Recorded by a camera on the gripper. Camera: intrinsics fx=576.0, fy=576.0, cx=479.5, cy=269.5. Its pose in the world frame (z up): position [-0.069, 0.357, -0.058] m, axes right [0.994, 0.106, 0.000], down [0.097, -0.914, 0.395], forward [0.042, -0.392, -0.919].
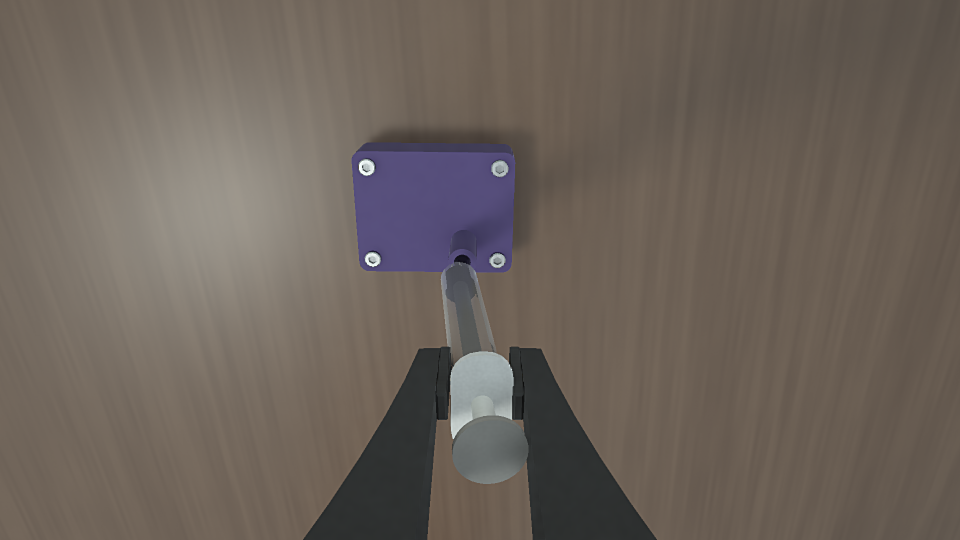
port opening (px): (462, 262)
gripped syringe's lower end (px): (456, 266)
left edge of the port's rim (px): (453, 261)
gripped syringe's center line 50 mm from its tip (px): (468, 334)
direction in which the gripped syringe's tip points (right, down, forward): [-0.10, -0.35, 0.93]
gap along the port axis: 4.9 mm
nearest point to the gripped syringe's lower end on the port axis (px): (461, 267)
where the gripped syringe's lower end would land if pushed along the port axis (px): (457, 261)
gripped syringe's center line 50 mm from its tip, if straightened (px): (449, 342)

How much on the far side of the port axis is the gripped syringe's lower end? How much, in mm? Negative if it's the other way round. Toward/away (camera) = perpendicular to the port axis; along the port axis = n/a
-0.2

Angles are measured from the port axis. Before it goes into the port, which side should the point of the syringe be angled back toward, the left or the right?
It should be angled back toward the right.

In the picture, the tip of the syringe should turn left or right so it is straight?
right

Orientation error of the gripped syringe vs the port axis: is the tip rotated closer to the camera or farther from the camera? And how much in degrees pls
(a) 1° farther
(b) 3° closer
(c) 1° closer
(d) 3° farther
d

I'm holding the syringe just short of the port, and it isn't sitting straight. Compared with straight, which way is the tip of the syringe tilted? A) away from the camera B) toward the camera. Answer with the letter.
A

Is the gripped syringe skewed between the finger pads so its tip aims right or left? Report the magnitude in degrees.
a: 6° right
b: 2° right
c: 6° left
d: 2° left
c

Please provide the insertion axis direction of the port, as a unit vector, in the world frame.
[0.00, 0.00, -1.00]

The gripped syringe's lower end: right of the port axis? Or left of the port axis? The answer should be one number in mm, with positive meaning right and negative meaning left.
-1.8

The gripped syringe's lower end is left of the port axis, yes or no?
yes

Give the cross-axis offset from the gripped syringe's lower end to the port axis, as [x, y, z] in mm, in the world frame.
[1.8, -0.2, 0.0]

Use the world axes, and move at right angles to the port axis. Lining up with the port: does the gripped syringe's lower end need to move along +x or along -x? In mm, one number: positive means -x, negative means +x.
-1.8
